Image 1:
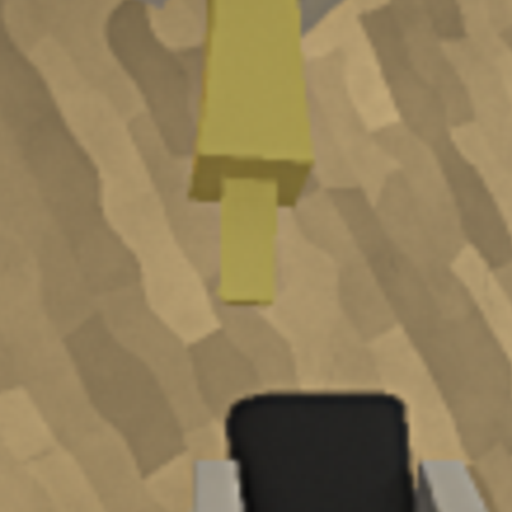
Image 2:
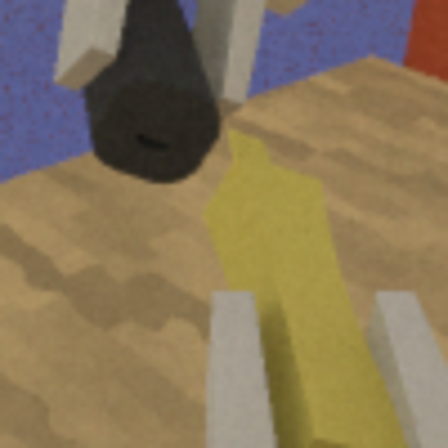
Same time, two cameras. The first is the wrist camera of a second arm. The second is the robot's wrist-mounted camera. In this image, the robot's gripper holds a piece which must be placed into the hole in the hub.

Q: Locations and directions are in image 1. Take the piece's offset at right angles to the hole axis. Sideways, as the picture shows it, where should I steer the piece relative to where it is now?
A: Further right

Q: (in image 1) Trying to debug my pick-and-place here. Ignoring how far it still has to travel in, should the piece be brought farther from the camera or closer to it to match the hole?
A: Farther

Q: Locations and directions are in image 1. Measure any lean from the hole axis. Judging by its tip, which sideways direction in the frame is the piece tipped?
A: Left

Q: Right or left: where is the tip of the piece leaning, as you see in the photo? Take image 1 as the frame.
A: left

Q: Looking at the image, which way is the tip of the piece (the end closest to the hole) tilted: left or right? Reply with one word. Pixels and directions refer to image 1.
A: left
